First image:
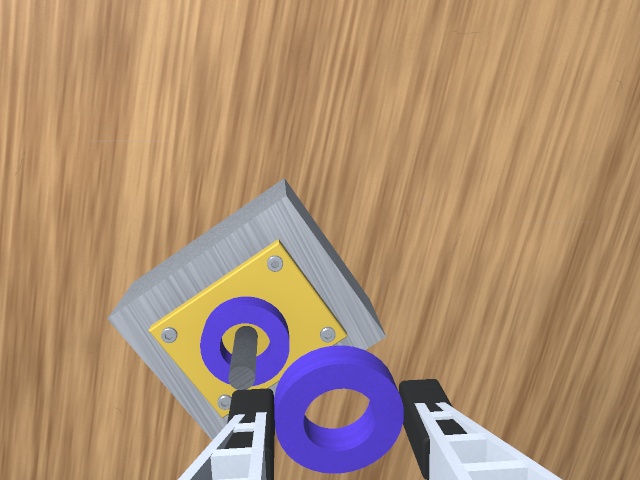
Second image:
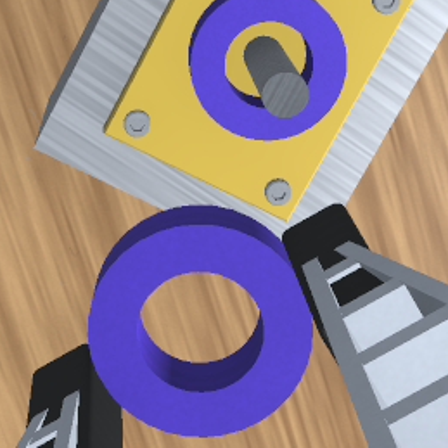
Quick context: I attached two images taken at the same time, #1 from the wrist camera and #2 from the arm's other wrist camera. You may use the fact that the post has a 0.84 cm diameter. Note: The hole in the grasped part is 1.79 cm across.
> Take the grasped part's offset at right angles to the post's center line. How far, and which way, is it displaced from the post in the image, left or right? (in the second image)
23.3 mm left
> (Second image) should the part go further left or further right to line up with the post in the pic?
further right
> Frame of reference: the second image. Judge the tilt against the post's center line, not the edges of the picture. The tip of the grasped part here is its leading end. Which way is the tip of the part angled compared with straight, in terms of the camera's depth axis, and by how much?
Away from the camera, 3.6°
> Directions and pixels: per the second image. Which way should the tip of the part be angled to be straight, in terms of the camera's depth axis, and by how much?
Toward the camera, 3.6°
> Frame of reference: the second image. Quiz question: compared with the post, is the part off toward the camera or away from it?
Away from it
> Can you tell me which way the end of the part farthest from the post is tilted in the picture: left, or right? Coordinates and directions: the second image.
Left
